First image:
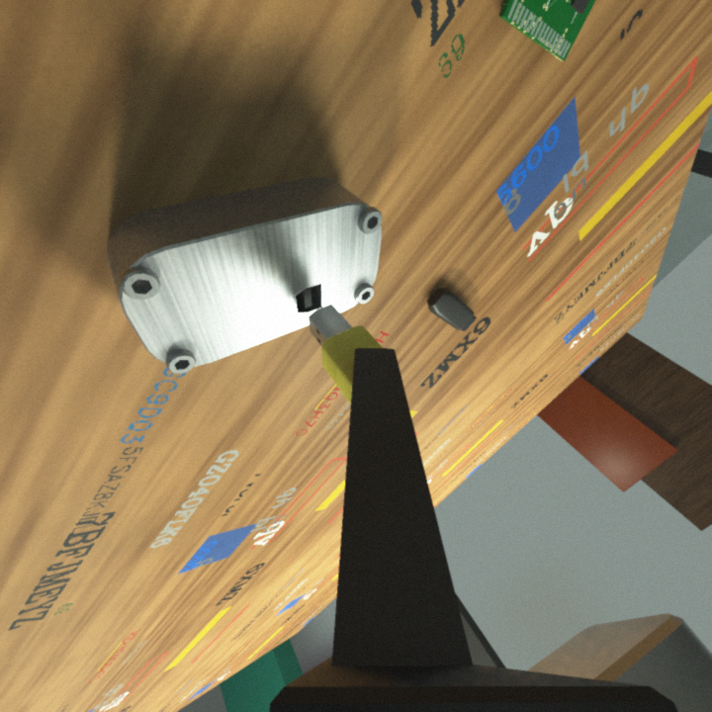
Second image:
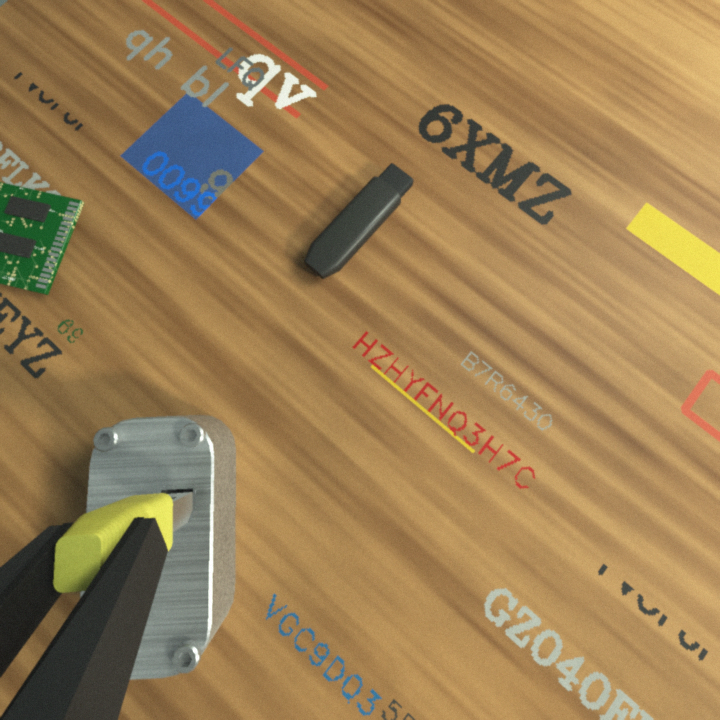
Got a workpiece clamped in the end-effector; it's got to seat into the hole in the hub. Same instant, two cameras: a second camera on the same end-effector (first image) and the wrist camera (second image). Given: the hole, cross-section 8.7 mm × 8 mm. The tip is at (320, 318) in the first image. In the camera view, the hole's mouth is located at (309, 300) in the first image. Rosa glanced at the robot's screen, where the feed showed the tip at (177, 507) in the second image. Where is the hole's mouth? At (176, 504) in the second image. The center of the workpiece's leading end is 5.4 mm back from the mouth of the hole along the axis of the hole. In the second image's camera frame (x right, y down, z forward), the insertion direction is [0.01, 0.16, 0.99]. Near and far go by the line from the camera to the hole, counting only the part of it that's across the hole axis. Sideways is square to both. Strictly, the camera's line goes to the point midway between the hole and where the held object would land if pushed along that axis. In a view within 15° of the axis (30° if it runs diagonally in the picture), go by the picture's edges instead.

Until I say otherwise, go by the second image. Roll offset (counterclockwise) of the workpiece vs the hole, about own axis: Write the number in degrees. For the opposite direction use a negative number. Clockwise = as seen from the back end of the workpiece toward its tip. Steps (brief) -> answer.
Across its tip, its midline runs from (177, 523) to (177, 493)
Matched to the hole, that would run from (176, 523) to (177, 493)
So it's rolled about 2° counterclockwise
Final answer: +2
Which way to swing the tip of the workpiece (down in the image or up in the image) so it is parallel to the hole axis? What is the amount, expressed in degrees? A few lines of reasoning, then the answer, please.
Tip at (177, 507)
30 mm back along its center line: (84, 559)
If it were straight, that would be at (84, 559)
The difference has a component of 0.0 px down in the image
At about 6.02 px/mm, that's 0.0 / 6.02 = 0.0 mm
Its back end leans asin(0.0 / 30) = 0° that way
Final answer: 0°
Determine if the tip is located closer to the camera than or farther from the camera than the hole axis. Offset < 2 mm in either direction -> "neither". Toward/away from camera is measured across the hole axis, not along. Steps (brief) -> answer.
The second image: tip at (177, 507), hole at (176, 504)
The first image: tip at (320, 318), hole at (309, 300)
Let g be the gap along the axis, d the offset away from the second image's camera, and s the offset downward in the second image
s ≈ 0.9 mm
In the second image it looks 0.2 mm out along the axis: 0.5 g + 0.87 d - 0.01 s = 0.2
In the first image it looks 5.9 mm out along the axis: 0.71 g - 0.7 d - 0.02 s = 5.9
Solving: g = 5.5 mm, d = -2.9 mm
Final answer: Closer
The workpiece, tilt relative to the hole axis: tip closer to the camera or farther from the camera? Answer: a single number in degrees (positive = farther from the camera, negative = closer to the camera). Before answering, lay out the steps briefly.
Tip at (177, 507)
30 mm back along its center line: (84, 559)
If it were straight, that would be at (84, 559)
The difference has a component of 0.0 px farther from the camera
At about 6.28 px/mm, that's 0.0 / 6.28 = 0.0 mm
Its back end leans asin(0.0 / 30) = 0° that way
Final answer: 0
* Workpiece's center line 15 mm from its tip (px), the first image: (348, 353)
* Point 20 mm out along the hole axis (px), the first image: (346, 345)
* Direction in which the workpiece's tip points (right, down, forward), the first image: [-0.53, -0.64, 0.55]
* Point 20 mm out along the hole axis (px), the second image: (127, 530)
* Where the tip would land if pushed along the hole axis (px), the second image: (187, 502)
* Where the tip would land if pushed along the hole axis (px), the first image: (311, 307)
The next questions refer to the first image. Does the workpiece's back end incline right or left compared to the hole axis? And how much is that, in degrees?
0°
